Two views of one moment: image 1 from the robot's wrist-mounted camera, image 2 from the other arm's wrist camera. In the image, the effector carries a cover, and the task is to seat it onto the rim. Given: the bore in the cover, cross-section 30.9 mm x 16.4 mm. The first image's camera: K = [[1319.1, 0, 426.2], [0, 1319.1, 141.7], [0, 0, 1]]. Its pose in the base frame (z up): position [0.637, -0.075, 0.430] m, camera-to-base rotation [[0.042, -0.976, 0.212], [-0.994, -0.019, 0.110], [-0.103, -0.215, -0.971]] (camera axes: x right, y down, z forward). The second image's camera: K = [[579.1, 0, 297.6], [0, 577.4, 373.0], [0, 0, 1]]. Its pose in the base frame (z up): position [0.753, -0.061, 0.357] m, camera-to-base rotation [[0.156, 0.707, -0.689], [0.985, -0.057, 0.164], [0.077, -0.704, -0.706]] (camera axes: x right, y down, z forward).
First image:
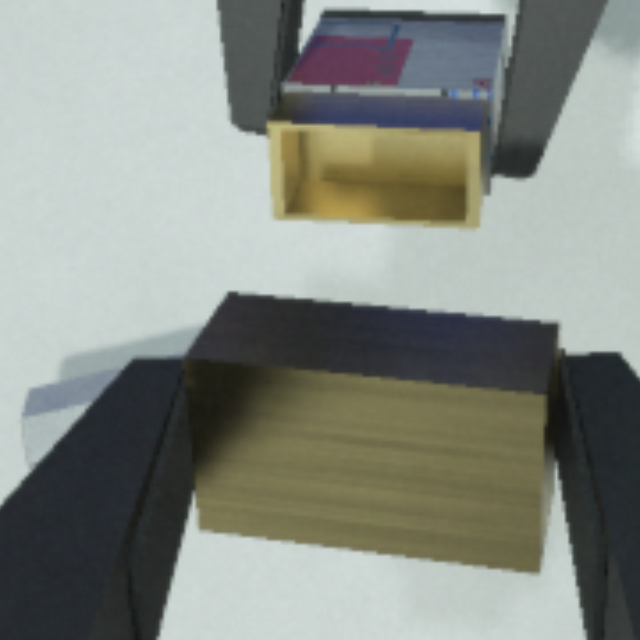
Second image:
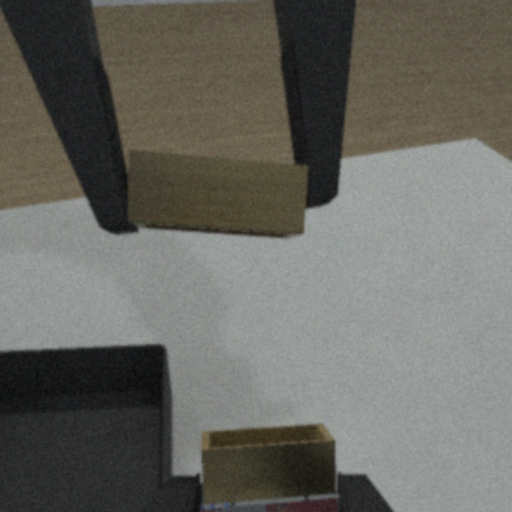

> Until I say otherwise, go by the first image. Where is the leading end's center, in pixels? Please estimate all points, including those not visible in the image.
[392, 390]
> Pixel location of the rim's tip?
[374, 176]
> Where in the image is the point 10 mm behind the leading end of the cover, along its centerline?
[370, 445]
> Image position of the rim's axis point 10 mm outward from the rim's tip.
[363, 207]
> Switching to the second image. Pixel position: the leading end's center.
[217, 231]
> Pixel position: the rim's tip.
[266, 435]
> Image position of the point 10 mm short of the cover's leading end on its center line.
[218, 184]
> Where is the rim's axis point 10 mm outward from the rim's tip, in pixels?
[264, 393]
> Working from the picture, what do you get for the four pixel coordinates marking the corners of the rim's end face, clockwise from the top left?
[201, 431], [322, 423], [335, 440], [200, 449]
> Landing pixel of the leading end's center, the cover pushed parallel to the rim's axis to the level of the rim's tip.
[227, 433]
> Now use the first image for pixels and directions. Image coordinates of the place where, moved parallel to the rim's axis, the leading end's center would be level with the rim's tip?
[436, 203]
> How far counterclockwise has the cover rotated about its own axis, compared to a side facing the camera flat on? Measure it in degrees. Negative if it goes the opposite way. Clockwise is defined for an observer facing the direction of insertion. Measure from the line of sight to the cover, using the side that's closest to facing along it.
+19
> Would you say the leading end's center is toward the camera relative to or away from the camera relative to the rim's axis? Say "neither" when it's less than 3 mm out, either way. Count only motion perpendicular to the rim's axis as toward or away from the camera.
neither
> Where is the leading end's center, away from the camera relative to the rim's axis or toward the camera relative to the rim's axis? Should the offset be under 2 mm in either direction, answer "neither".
neither
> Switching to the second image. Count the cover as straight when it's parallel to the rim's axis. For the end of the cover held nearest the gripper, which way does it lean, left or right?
right
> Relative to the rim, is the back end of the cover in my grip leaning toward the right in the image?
Yes
